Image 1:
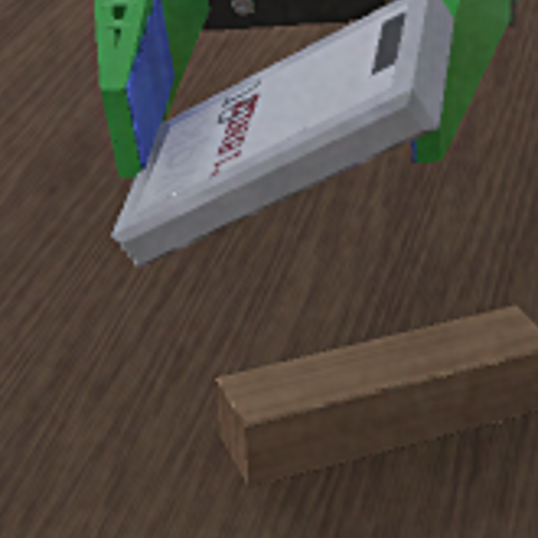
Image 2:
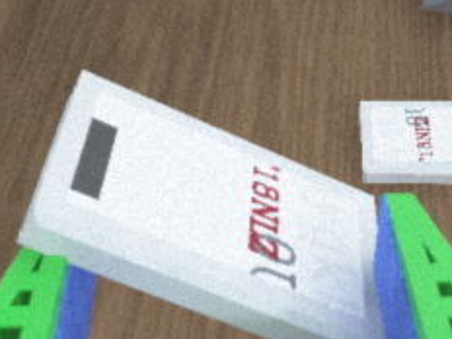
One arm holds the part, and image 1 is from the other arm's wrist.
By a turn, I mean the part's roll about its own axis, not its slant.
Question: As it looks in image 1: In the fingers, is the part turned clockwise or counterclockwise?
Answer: Counterclockwise
